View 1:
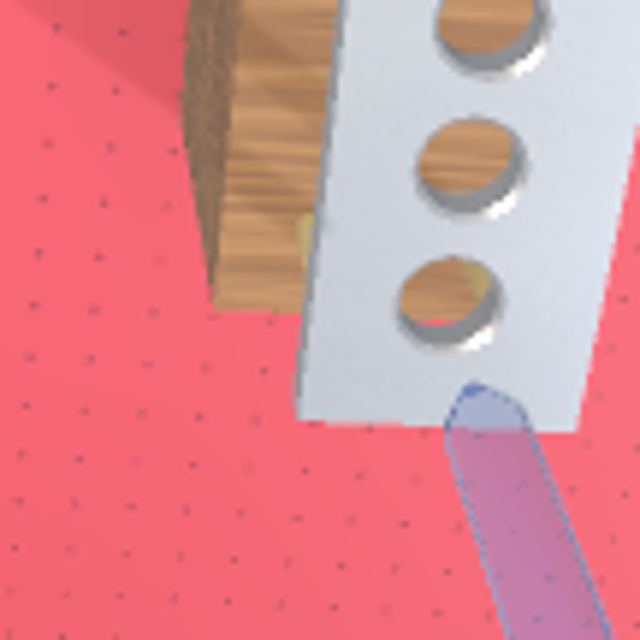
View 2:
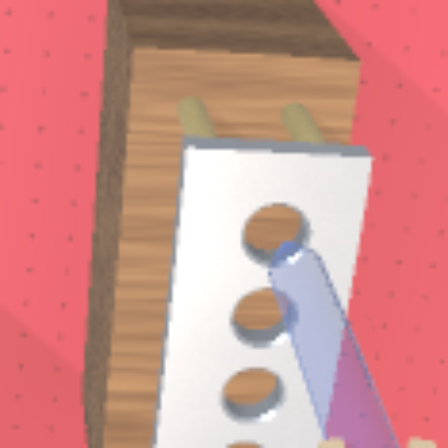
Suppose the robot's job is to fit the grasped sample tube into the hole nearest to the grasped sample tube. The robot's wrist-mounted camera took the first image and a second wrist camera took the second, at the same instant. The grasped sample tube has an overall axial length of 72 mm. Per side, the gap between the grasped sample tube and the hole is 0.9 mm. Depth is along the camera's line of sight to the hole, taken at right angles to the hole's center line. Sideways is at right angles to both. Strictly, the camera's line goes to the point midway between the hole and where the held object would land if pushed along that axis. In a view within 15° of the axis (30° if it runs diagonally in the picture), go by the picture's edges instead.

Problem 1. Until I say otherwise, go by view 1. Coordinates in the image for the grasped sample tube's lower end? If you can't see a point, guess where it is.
[472, 391]
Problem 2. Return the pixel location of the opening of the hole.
[449, 306]
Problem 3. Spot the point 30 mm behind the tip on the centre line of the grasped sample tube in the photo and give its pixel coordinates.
[534, 565]
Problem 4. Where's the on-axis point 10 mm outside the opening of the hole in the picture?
[467, 357]
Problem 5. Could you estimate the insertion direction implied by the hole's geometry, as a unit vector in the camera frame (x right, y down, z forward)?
[0.00, -0.66, 0.75]
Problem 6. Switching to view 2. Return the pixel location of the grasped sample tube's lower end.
[286, 246]
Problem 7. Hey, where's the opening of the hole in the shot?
[276, 235]
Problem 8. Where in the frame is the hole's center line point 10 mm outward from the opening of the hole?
[287, 264]
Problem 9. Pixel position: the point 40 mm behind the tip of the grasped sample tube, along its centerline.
[345, 399]
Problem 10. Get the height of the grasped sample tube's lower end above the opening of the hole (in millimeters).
11 mm
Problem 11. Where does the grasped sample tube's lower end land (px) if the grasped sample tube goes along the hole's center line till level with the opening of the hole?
[274, 216]
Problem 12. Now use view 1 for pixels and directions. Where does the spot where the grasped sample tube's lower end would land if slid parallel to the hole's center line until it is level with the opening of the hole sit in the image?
[452, 335]
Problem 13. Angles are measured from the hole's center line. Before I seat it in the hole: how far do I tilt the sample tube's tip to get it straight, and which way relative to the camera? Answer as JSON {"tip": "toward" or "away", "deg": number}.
{"tip": "toward", "deg": 3}
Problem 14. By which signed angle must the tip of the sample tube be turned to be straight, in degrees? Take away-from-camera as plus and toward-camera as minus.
-3°
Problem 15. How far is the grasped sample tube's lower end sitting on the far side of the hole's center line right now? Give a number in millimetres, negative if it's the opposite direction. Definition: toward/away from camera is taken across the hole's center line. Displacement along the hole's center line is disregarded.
3
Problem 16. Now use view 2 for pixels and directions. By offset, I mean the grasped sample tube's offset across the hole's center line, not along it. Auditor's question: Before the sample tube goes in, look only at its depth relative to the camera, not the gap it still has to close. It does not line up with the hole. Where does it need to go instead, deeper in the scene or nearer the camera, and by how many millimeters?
Deeper in the scene, 3 mm
